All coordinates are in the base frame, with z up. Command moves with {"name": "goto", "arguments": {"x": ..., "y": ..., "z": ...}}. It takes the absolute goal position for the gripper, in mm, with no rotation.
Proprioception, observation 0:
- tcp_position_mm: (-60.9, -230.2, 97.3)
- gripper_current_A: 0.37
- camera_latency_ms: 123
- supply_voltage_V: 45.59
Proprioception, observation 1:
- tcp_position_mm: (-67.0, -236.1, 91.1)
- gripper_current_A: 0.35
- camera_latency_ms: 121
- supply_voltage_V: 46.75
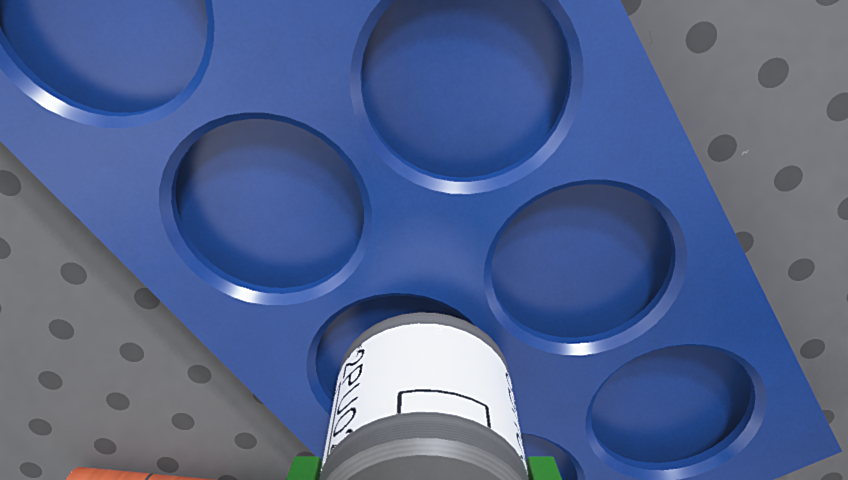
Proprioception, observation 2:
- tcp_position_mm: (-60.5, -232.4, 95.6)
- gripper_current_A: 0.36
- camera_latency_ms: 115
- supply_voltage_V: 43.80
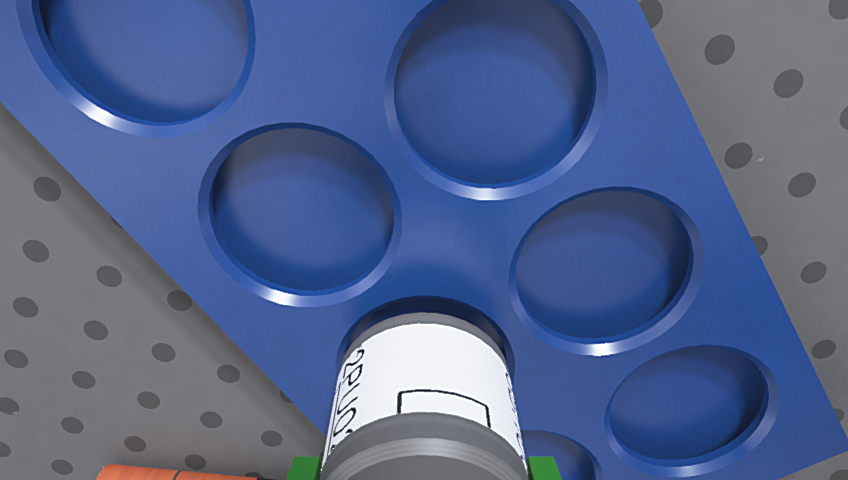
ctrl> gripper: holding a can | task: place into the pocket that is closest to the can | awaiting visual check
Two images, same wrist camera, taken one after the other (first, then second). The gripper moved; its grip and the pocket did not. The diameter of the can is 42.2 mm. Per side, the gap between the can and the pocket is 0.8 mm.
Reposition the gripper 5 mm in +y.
{"name": "goto", "arguments": {"x": -60.5, "y": -227.4, "z": 95.6}}
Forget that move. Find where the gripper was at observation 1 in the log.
(-67.0, -236.1, 91.1)
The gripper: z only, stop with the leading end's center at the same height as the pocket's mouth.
{"name": "goto", "arguments": {"x": -60.5, "y": -232.4, "z": 87.1}}
